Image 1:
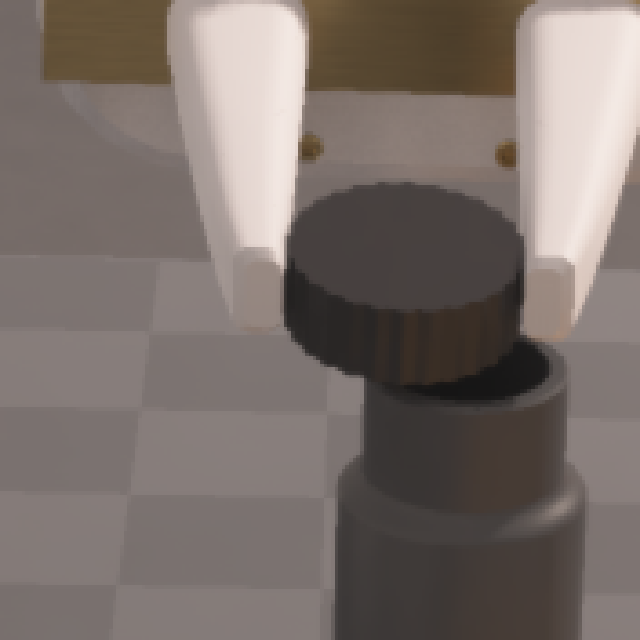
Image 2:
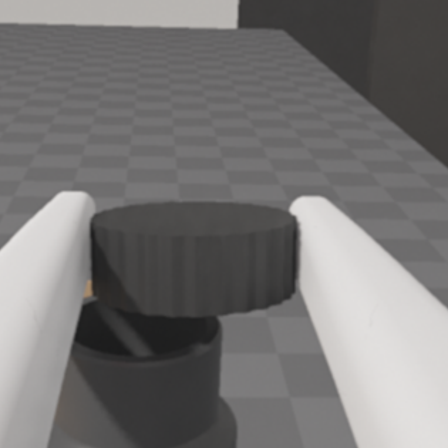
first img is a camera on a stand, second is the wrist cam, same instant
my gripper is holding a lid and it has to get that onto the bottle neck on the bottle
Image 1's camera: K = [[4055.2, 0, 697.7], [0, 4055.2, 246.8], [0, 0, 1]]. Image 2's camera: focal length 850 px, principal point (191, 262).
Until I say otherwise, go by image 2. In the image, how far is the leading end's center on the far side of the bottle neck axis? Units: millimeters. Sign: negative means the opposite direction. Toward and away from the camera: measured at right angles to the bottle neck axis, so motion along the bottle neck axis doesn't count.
-0.7
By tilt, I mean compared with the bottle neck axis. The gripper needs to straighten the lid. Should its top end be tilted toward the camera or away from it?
toward
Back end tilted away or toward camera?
away
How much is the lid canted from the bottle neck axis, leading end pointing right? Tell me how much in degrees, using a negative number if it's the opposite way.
+1.8
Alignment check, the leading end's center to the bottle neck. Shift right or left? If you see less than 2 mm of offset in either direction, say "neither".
Left
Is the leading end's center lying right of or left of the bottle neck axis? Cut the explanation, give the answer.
Right
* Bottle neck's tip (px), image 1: (467, 365)
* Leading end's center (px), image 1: (401, 317)
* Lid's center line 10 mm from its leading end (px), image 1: (405, 260)
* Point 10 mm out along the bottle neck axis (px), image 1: (469, 303)
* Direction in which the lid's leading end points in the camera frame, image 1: [-0.09, 0.84, 0.53]
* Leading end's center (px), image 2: (193, 288)
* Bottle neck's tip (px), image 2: (136, 322)
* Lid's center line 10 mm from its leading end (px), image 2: (193, 231)
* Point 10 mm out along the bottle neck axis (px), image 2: (136, 269)
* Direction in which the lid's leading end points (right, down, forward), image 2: [0.01, 0.98, 0.22]
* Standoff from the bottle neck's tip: 7.0 mm
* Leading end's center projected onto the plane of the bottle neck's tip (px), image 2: (192, 325)
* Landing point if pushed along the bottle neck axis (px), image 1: (400, 361)
